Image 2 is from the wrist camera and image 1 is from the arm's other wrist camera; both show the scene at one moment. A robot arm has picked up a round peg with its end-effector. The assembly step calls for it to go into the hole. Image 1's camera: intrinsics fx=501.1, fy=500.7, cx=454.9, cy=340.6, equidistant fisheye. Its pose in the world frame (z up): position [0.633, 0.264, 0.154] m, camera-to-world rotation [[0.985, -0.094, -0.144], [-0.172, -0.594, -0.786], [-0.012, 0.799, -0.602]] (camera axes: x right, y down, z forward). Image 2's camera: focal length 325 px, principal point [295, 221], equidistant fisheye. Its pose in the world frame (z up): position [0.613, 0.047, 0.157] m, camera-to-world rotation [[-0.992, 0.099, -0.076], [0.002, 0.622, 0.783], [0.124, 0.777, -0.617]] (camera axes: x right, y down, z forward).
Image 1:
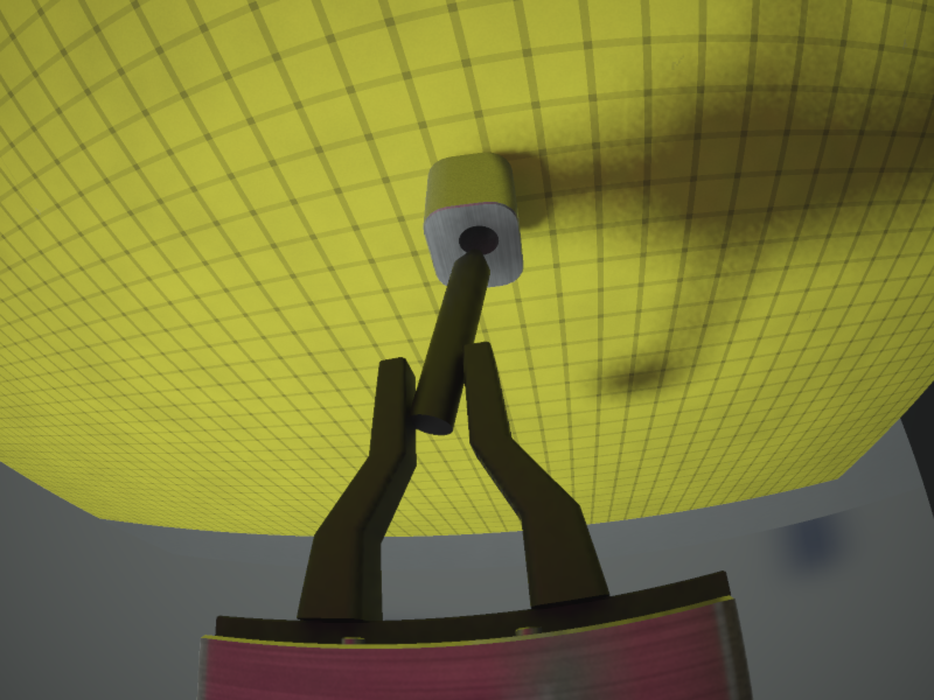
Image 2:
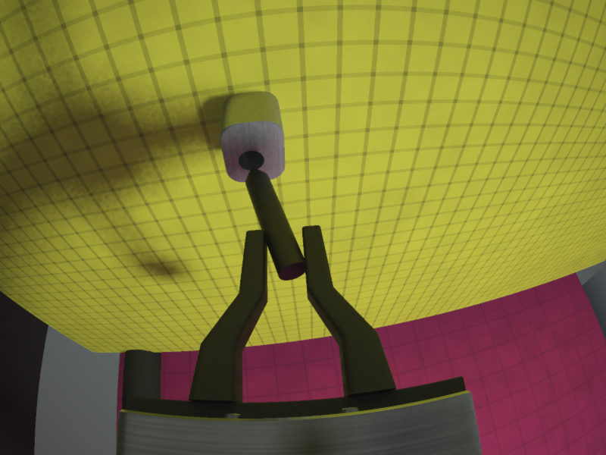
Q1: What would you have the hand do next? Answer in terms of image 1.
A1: Tilt the round peg's tail end 11.9 degrees right and 2.7 degrees to the near side, pivoting on its tip. Shift the round peg 1.0 mm right and 1.0 mm to the far side. Then slide it straight in.

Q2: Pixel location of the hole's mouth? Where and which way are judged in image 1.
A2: [478, 241]

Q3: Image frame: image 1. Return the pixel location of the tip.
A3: [476, 253]

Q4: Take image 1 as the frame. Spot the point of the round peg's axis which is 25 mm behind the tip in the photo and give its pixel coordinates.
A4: [459, 315]

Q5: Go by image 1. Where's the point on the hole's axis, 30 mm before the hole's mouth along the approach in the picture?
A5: [480, 310]

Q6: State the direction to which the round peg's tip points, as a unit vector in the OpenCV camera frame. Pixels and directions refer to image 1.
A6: [0.21, -0.81, 0.54]

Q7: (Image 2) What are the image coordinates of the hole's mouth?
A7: [251, 160]

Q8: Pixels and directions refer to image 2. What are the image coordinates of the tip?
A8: [253, 171]

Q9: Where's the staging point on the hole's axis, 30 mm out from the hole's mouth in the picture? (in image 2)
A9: [253, 204]

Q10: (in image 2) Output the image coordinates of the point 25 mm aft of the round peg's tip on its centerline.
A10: [267, 206]

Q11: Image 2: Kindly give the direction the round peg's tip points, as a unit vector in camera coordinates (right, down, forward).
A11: [-0.33, -0.73, 0.60]

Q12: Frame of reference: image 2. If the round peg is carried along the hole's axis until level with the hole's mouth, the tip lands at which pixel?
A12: [253, 162]

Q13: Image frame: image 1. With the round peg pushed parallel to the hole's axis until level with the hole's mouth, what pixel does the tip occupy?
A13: [475, 238]

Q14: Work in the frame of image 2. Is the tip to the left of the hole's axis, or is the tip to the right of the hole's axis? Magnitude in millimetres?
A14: Right, 0.9 mm

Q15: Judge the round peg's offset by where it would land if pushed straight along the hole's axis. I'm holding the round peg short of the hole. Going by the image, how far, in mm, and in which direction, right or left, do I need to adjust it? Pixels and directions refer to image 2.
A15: 0.9 mm, left
